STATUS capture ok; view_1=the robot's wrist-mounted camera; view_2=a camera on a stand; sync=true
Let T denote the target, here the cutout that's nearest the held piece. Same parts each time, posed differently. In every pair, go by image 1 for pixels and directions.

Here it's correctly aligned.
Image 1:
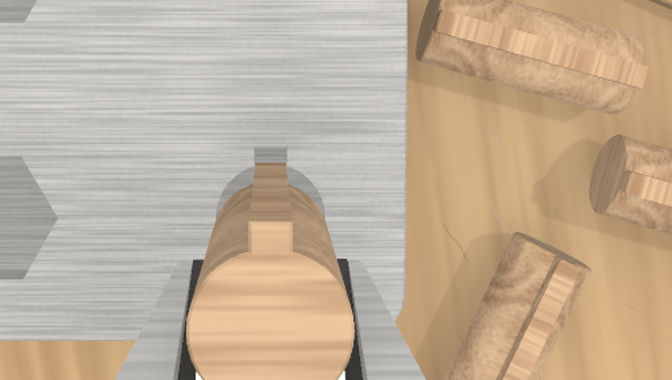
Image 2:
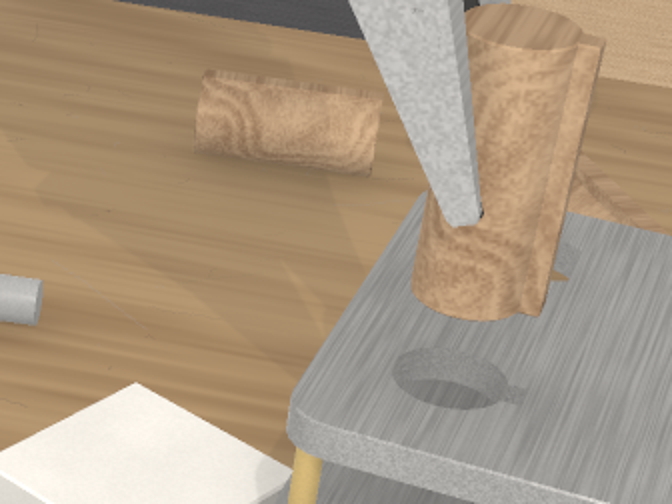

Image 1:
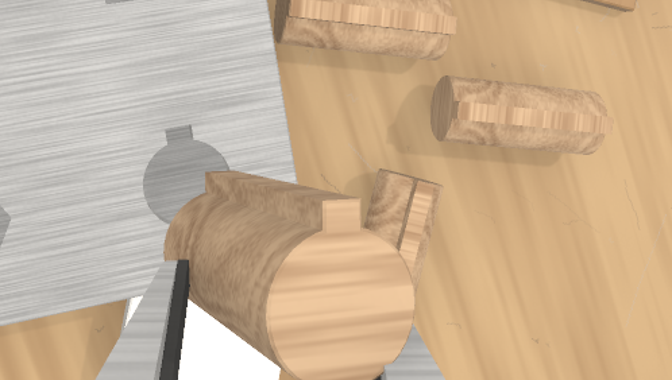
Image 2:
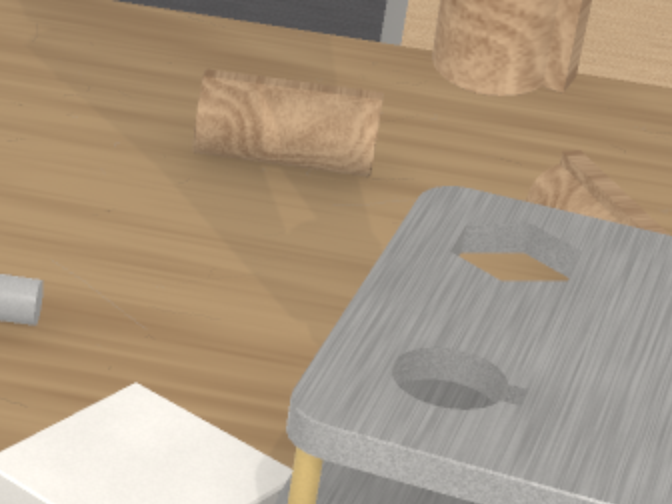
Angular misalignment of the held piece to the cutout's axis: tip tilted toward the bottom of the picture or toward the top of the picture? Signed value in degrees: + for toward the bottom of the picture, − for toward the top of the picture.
2
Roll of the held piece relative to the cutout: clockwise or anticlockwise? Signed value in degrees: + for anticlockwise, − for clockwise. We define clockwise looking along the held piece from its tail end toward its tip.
-9
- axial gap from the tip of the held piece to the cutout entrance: 59 mm

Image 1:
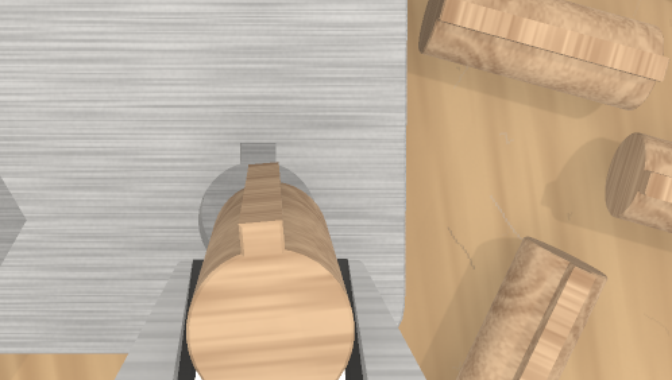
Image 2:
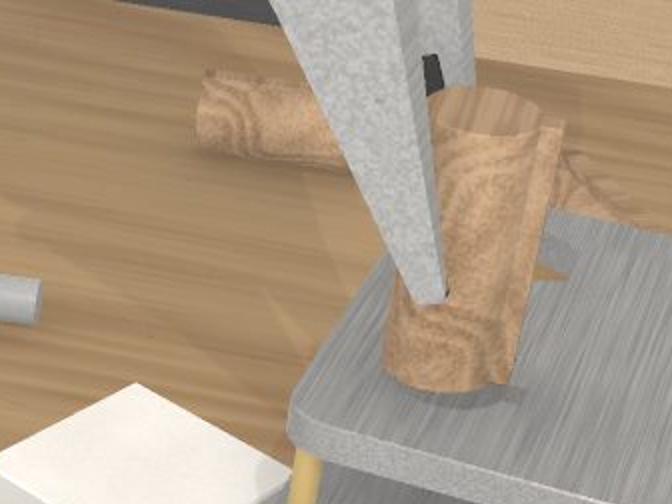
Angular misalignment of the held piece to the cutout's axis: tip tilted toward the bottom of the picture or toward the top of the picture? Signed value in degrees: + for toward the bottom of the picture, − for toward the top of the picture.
0
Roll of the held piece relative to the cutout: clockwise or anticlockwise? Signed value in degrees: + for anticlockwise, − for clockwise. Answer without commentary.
5
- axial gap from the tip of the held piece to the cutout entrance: 3 mm

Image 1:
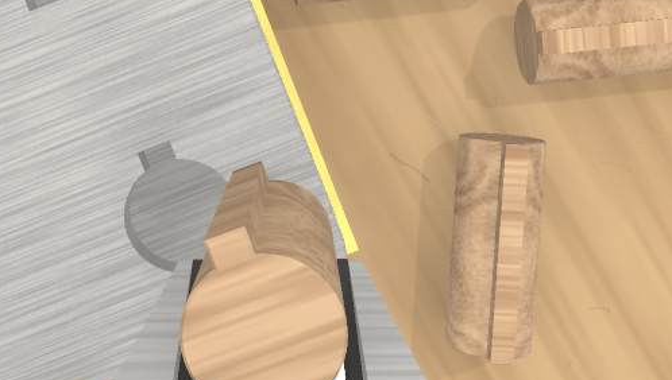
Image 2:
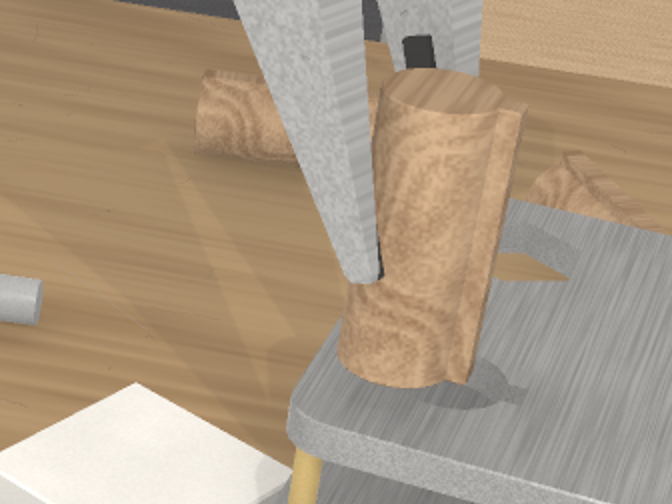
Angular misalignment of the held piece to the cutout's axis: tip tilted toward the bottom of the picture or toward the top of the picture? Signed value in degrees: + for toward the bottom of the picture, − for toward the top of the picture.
-1
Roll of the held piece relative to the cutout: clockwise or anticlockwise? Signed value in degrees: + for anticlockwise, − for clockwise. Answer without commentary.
-1
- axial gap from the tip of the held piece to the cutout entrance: 10 mm

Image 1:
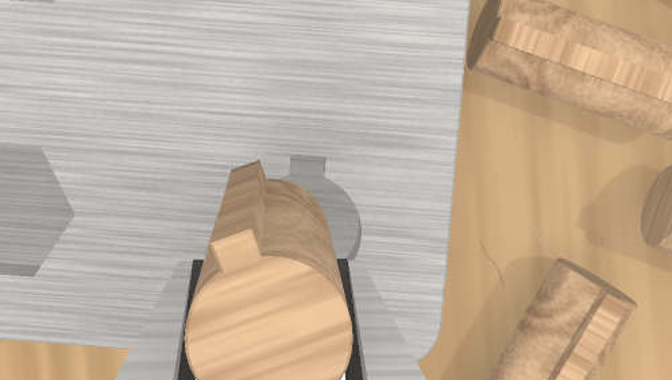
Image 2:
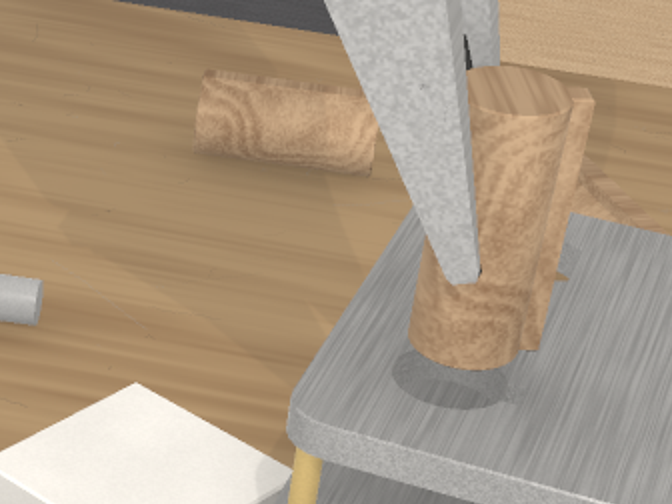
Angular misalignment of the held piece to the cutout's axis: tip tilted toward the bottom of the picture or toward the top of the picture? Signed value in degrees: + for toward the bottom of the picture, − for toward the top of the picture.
0
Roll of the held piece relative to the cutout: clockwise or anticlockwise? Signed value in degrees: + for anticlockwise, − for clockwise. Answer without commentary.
24
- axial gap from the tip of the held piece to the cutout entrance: 5 mm

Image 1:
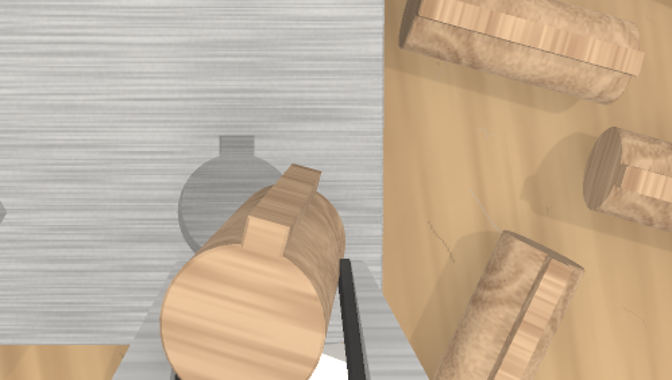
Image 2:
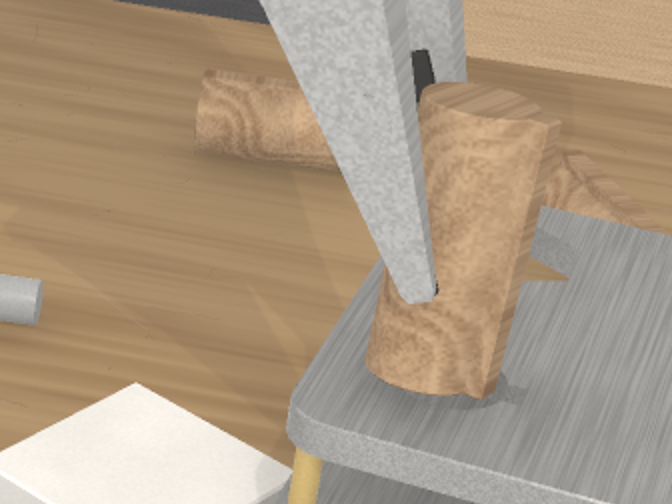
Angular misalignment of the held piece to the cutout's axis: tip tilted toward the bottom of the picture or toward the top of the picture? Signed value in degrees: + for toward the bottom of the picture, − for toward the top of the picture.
0
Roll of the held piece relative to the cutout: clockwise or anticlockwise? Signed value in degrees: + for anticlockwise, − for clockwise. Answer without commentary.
-14
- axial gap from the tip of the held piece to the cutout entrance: 5 mm
